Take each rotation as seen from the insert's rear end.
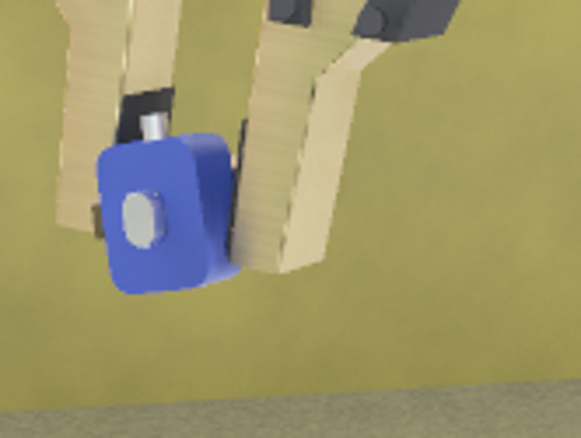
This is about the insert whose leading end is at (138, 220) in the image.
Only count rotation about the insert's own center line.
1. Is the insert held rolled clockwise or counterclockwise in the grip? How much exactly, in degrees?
Clockwise, 17 deg

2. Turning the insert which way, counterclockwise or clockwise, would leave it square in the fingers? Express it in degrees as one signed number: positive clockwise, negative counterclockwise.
-17
